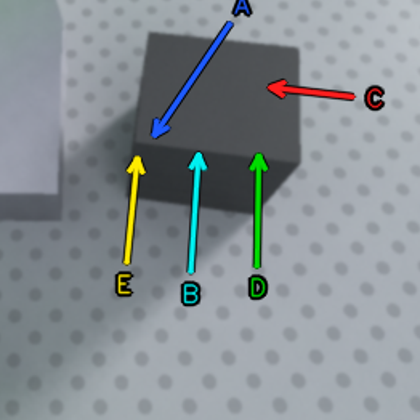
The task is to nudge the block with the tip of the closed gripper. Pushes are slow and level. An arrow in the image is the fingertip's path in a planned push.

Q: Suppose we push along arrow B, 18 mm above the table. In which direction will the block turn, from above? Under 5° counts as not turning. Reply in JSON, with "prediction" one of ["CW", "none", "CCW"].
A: {"prediction": "none"}

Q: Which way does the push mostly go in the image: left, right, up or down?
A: up
